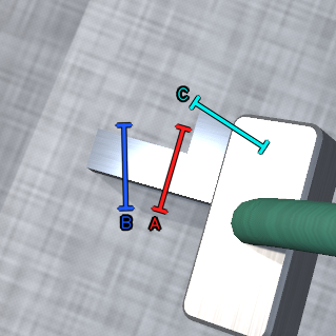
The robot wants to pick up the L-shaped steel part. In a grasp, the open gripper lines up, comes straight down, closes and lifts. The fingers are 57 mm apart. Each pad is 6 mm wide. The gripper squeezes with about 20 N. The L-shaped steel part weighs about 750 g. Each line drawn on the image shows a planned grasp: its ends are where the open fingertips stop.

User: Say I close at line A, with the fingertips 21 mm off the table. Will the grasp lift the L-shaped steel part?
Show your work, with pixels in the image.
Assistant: Open fingertips: (159, 210) and (183, 128)
Way in: clear.
The fingers overlap it by 10 mm from their tips.
Width at the pads: 26 mm
Once gripped, the pads press on it head-on.
Weight: about 750 g
Center of mass: (171, 161), 7 mm horizontally from the middle of where it's gripped
The pads can hold that.
Answer: Yes
